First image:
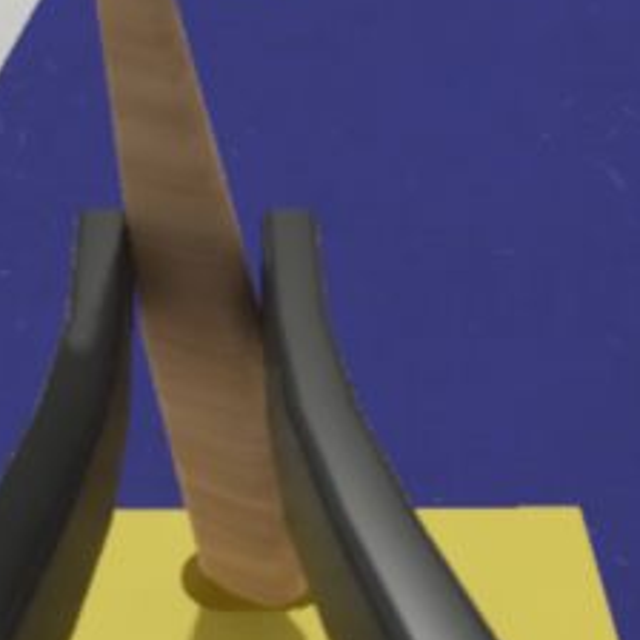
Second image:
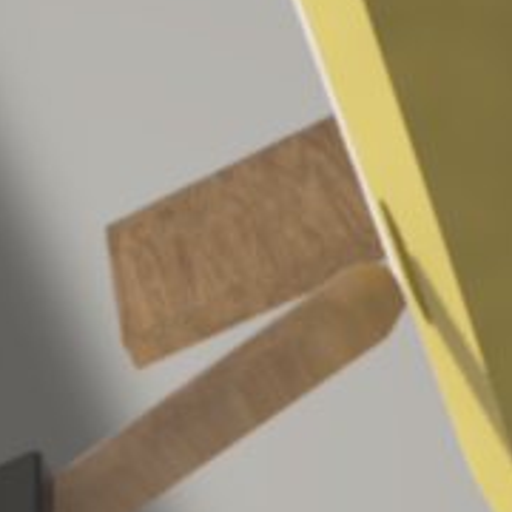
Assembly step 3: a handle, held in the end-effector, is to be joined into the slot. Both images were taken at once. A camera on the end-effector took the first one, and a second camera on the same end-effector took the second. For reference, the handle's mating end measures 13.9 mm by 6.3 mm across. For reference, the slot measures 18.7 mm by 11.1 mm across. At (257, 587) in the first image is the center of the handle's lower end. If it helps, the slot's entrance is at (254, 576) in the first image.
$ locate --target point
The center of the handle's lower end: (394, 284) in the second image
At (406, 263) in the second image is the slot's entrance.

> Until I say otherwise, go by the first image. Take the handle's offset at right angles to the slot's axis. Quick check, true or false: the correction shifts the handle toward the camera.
False
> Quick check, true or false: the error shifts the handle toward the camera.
True
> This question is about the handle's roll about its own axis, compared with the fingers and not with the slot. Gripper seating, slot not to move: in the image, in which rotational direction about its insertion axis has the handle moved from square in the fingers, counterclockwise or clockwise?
Clockwise
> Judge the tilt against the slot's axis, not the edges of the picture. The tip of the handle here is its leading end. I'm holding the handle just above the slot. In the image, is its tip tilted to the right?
Yes
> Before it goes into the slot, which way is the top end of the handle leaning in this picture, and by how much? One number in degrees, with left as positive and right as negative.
7°
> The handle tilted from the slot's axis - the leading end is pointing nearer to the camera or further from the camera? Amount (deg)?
11° further
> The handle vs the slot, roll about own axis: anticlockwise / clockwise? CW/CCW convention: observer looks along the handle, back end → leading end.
Clockwise
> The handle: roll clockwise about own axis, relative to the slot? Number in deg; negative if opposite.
28
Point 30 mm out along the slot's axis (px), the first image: (259, 396)
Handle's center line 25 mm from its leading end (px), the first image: (232, 467)
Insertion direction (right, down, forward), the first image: [0.01, 0.83, 0.56]
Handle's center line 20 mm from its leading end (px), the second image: (261, 378)
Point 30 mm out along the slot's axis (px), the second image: (189, 360)
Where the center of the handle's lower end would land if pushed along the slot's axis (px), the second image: (414, 275)
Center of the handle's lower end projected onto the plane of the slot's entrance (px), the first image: (256, 601)
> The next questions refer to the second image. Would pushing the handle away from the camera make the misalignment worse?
No
